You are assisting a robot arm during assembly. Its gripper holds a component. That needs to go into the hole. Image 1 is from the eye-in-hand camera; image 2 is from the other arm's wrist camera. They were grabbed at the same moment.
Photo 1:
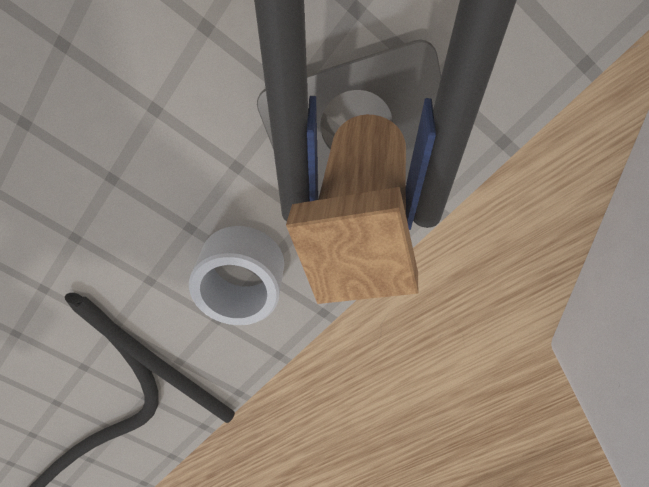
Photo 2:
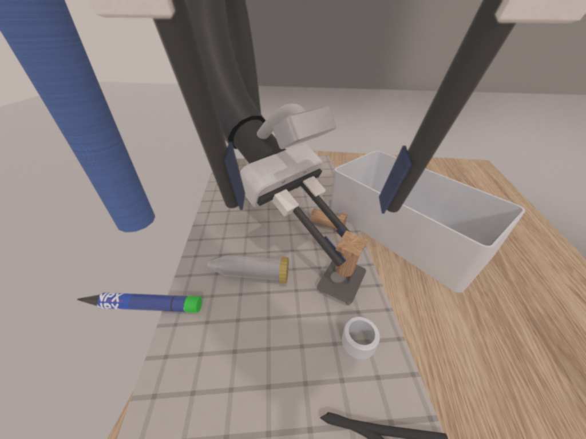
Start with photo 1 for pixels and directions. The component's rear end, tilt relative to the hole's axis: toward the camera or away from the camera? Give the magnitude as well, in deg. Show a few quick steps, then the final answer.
Tip at (368, 148)
50 mm back along its center line: (355, 254)
If it were straight, that would be at (378, 233)
The difference has a component of 20.3 px away from the camera
At about 3.75 px/mm, that's 20.3 / 3.75 = 5.4 mm
Its rear end leans asin(5.4 / 50) = 6° that way, so its tip points toward the camera
Answer: Away, 6°
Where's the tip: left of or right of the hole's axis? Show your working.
Tip at (368, 148), hole at (356, 126)
Gap along the axis ≈ 15.3 mm
Pushed straight in, it lands at (366, 131)
Its miss has a component of 9.4 px right
Scale that way ≈ 3.03 px/mm
Offset = 9.4 / 3.03 = 3.1 mm
Answer: Right
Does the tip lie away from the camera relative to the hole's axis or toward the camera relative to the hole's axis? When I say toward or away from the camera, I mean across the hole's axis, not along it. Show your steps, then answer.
Photo 1: tip at (368, 148), hole at (356, 126)
Photo 2: tip at (344, 268), hole at (340, 277)
Let g be the gap along the axis, d the offset away from photo 1's camera, and s the offset to the right in photo 1
s ≈ 3.1 mm
In photo 1 it looks 7.0 mm out along the axis: 0.33 g + 0.94 d - 0.03 s = 7.0
In photo 2 it looks 11.2 mm out along the axis: 0.64 g - 0.31 d + 0.71 s = 11.2
Solving: g = 15.1 mm, d = 2.2 mm
Answer: Away
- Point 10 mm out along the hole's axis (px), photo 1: (357, 137)
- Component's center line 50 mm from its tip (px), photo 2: (351, 243)
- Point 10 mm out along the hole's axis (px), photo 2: (341, 271)
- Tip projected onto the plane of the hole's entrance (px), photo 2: (343, 276)
